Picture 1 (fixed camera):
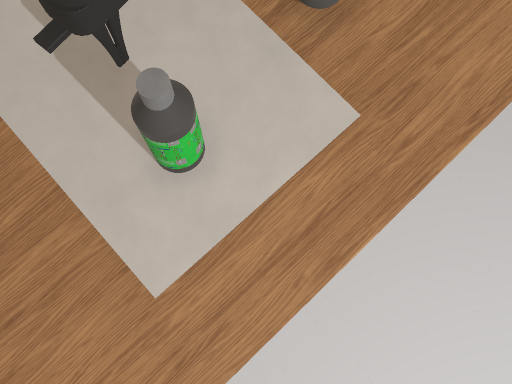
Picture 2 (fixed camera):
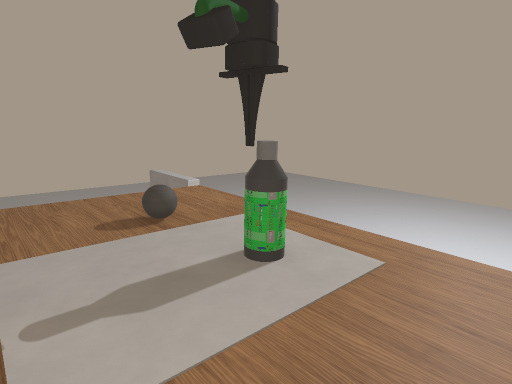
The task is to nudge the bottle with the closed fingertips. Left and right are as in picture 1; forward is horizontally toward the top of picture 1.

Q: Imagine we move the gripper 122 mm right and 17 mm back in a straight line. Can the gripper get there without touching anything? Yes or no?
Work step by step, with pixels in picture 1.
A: Path of the gripper's tip: (123, 62) to (269, 80)
Height above the table: 152 mm to 152 mm
After 24 mm, a finger hits the bottle at (147, 68).
Answer: No
